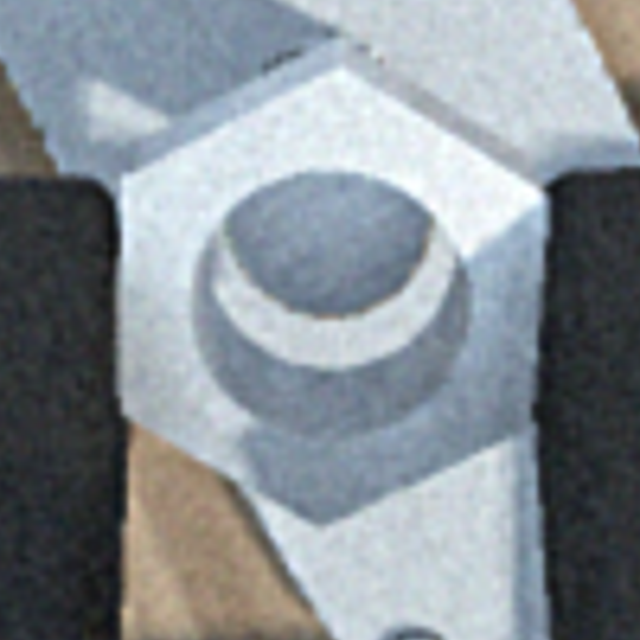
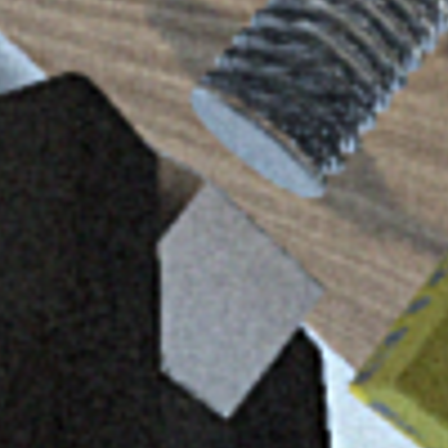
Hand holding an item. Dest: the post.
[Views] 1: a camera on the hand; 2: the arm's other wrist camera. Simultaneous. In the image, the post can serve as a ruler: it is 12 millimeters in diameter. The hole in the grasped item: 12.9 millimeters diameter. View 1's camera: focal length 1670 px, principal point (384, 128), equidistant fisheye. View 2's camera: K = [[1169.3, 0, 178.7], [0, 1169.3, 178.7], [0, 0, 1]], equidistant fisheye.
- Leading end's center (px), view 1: (330, 249)
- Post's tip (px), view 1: (329, 219)
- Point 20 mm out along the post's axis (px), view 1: (331, 330)
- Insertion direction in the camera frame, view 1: [-0.04, -0.18, 0.98]
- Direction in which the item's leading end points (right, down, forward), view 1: [-0.03, -0.19, 0.98]
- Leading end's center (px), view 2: (205, 210)
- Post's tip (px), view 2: (252, 147)
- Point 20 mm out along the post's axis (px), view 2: (69, 374)
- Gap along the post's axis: 6 mm
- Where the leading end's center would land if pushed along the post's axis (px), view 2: (254, 148)
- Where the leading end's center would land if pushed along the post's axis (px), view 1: (329, 223)

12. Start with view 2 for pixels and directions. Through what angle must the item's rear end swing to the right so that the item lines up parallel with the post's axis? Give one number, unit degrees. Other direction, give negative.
0
